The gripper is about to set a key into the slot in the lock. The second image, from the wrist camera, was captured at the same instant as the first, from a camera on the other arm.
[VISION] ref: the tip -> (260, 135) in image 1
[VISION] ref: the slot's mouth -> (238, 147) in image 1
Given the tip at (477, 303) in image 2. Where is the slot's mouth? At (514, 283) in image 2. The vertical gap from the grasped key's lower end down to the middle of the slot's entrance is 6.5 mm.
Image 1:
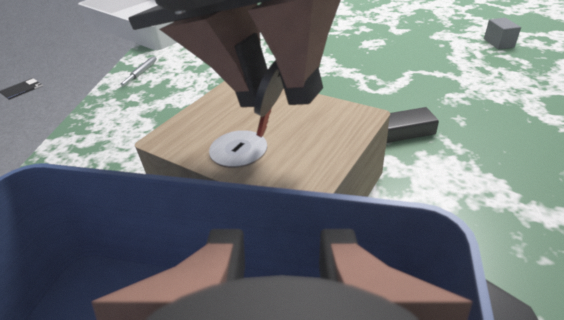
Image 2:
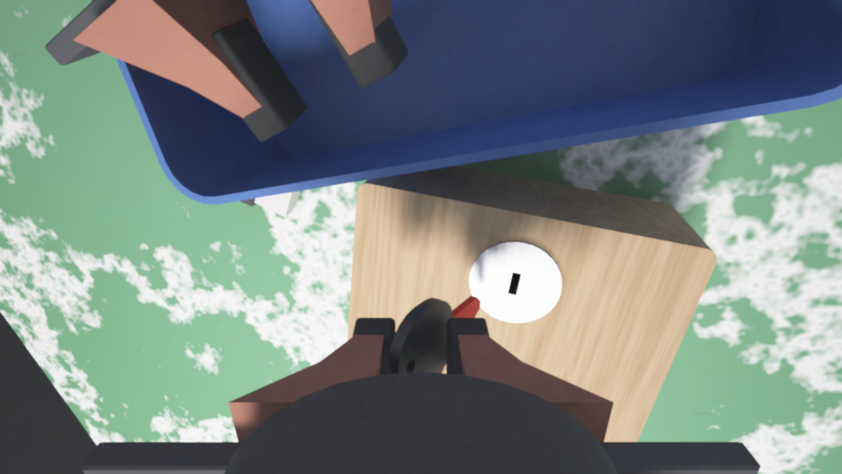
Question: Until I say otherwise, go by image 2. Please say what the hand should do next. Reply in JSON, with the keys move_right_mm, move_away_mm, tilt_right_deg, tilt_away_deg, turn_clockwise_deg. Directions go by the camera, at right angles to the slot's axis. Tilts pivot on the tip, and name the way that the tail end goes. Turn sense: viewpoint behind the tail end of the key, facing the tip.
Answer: {"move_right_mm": 10.8, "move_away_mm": -6.2, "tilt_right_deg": 20, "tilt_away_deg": 2, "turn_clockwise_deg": 7}
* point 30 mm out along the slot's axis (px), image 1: (228, 96)
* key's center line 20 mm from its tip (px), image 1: (267, 107)
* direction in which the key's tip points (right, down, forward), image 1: [-0.21, 0.61, 0.76]
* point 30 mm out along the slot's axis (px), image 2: (509, 335)
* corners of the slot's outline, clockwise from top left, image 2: (512, 271), (521, 273), (516, 295), (507, 293)
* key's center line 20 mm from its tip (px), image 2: (447, 329)
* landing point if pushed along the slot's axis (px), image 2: (479, 293)
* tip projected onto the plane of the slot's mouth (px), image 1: (261, 145)
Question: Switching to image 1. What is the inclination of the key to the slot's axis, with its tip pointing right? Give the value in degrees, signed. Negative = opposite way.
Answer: -14
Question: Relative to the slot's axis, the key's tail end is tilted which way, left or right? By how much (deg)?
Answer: 14 degrees right
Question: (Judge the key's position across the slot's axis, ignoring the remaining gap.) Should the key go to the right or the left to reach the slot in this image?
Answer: The left
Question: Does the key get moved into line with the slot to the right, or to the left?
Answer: left
